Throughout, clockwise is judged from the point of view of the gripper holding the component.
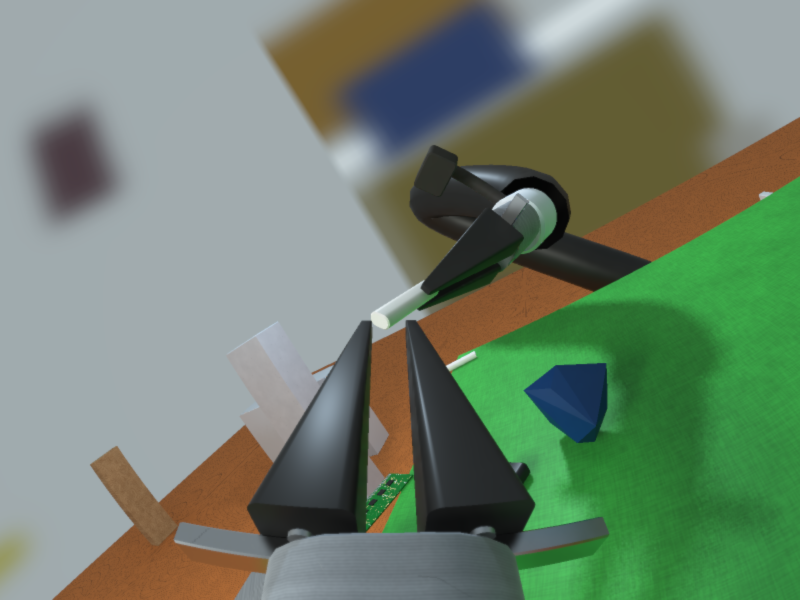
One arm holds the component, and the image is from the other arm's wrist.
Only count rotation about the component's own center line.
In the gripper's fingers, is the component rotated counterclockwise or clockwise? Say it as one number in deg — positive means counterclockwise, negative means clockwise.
-26
